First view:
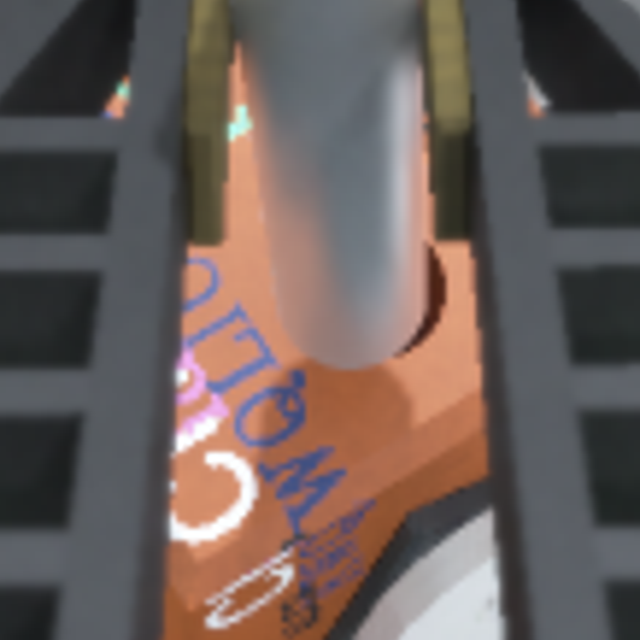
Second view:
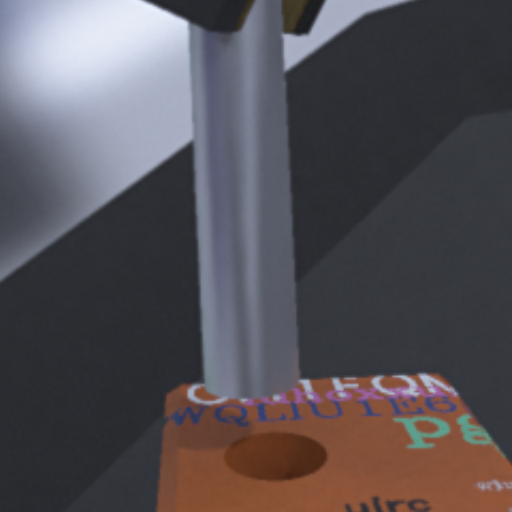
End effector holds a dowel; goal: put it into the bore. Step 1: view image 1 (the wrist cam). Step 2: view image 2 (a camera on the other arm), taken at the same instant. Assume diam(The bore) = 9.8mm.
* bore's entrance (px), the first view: [369, 287]
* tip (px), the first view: [350, 295]
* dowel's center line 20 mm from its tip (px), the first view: [339, 166]
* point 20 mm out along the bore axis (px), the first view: [372, 142]
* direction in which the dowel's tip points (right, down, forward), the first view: [0.04, 0.55, 0.84]
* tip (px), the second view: [252, 382]
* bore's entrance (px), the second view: [275, 455]
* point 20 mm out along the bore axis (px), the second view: [274, 244]
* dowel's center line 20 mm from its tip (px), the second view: [242, 175]
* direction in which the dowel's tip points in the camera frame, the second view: [0.05, 1.00, -0.02]
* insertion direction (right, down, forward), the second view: [0.00, 1.00, 0.04]
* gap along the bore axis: 6.0 mm
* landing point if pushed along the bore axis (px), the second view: [252, 443]
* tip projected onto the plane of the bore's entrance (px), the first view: [350, 334]
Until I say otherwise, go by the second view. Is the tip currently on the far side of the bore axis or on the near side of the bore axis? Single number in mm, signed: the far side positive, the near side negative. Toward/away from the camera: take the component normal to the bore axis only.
2.6
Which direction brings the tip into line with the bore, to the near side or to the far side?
near side
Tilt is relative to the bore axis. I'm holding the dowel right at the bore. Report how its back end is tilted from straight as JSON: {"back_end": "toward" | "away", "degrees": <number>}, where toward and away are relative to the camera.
{"back_end": "away", "degrees": 3}
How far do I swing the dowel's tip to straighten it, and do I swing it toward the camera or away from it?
3°, away from the camera
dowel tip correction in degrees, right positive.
-2
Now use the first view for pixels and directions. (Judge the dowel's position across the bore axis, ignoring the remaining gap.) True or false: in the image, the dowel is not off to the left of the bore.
False
